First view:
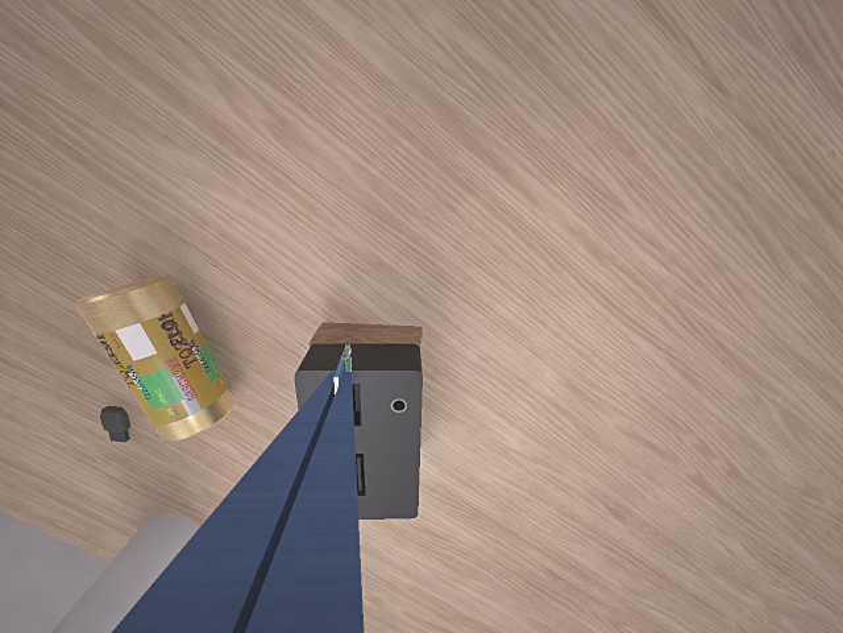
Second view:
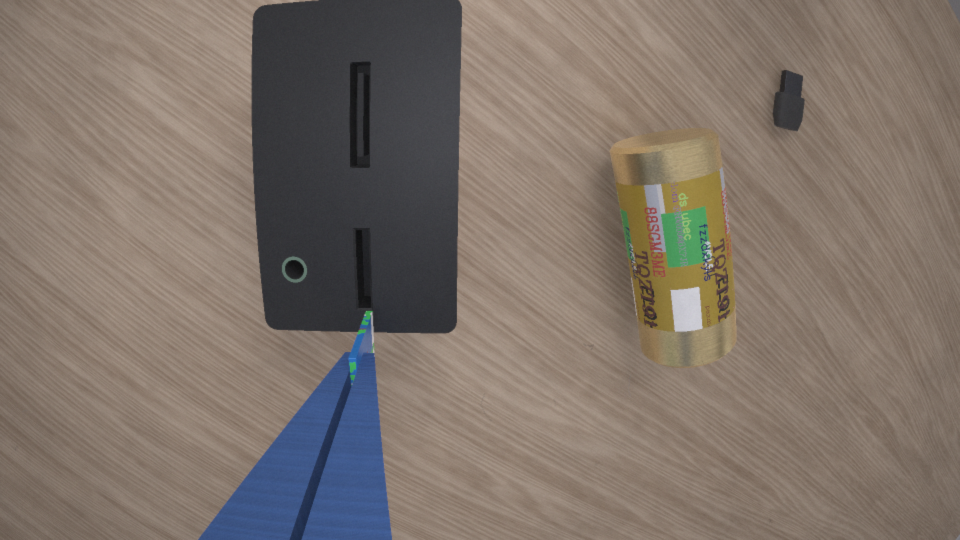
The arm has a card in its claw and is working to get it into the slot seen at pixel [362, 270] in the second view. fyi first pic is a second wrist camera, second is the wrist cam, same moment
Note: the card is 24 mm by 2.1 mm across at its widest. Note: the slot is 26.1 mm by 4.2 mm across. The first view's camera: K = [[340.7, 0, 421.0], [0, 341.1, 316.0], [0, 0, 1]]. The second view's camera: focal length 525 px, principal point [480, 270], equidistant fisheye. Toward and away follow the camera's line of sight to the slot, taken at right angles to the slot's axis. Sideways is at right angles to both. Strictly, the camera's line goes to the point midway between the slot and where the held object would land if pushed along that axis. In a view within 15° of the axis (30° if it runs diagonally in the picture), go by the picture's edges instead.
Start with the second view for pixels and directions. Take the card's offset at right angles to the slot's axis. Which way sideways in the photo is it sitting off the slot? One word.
right

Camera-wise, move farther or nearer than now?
Nearer

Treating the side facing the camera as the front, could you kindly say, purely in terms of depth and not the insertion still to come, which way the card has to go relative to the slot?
Toward the front
